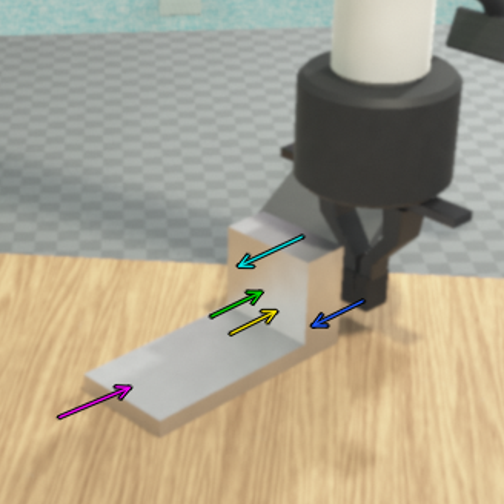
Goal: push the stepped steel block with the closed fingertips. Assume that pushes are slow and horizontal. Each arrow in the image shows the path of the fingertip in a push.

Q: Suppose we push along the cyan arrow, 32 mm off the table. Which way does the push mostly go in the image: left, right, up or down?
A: left

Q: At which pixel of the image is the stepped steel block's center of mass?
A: (248, 317)

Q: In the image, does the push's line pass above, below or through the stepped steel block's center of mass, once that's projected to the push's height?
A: Above it

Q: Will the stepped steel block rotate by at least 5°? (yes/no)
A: yes
